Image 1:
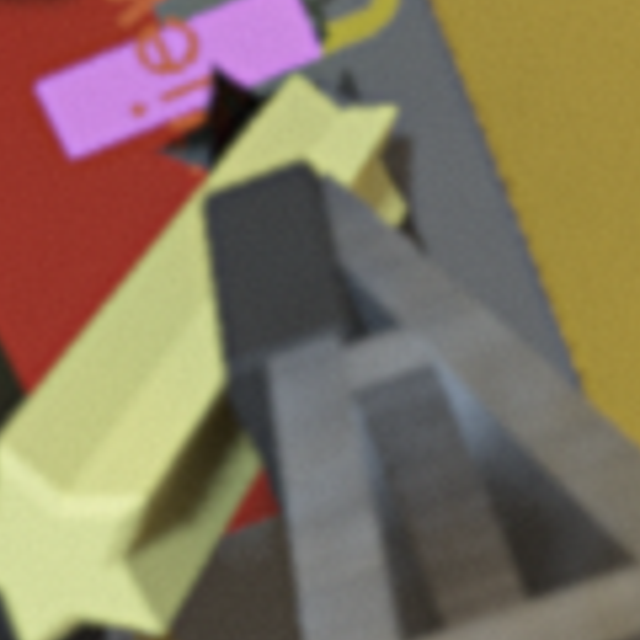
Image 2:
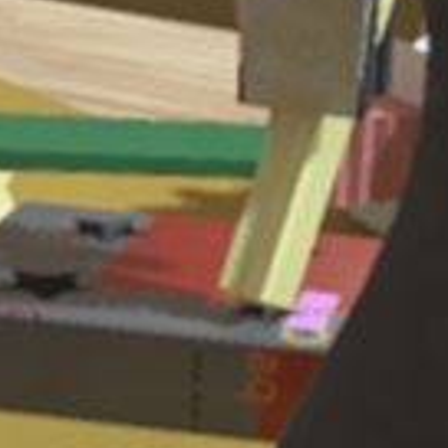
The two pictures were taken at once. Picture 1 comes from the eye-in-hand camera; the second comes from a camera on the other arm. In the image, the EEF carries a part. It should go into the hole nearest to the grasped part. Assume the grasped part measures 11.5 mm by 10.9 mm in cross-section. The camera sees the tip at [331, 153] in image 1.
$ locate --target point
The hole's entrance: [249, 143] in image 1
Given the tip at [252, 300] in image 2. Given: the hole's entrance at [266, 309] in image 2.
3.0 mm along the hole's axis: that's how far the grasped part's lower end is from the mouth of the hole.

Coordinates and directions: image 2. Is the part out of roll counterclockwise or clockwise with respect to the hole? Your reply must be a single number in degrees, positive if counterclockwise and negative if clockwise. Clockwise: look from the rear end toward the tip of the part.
1
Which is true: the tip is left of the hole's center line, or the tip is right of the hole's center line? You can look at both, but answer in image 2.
left
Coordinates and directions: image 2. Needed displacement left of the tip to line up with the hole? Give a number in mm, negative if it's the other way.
-2.3
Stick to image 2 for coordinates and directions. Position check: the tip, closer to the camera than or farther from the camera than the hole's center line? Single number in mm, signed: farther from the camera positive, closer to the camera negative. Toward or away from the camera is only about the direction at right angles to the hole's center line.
-4.7
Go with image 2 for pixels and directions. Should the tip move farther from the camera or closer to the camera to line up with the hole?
farther
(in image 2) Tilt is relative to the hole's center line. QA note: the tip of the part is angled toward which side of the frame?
Left
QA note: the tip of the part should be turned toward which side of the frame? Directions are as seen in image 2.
Right
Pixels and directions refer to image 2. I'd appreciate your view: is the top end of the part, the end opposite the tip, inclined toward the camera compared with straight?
No
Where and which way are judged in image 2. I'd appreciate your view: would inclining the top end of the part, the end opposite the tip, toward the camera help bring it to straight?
Yes
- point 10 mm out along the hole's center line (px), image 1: [263, 213]
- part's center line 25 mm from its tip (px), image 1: [225, 306]
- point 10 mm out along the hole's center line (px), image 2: [269, 248]
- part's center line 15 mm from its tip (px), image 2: [282, 205]
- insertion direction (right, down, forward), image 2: [-0.09, 0.91, 0.41]
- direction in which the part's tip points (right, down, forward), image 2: [-0.32, 0.94, 0.13]
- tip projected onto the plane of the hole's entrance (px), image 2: [251, 318]
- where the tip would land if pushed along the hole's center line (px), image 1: [326, 133]
